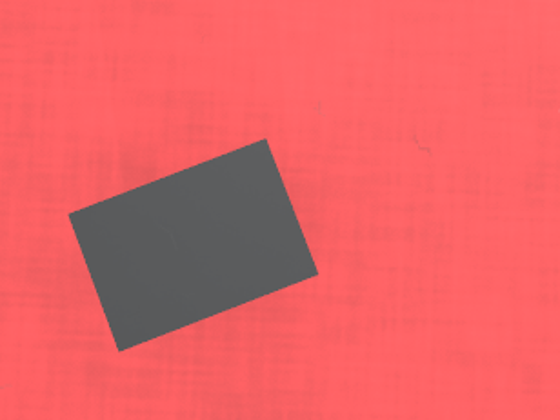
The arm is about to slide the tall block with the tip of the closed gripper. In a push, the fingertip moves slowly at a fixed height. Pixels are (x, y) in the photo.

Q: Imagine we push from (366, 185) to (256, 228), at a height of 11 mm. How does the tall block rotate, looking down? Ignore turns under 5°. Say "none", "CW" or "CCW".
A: none
